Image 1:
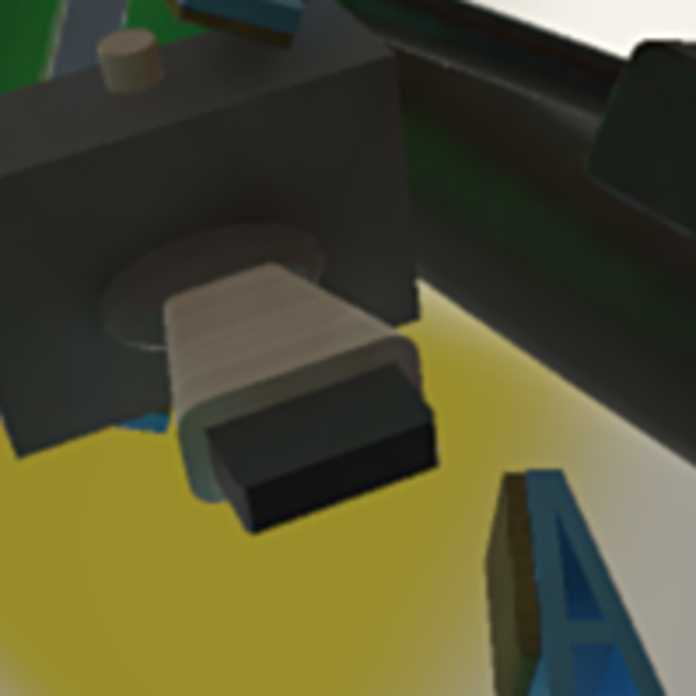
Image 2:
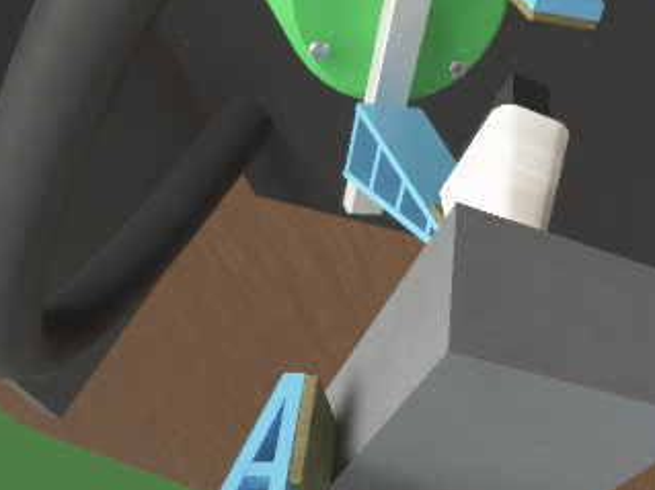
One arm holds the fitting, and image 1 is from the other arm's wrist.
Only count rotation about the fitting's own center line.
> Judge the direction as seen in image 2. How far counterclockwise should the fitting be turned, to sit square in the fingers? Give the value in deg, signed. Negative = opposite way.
28
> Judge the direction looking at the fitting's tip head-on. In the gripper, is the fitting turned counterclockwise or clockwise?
counterclockwise
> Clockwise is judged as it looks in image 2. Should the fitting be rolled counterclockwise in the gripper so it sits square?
yes
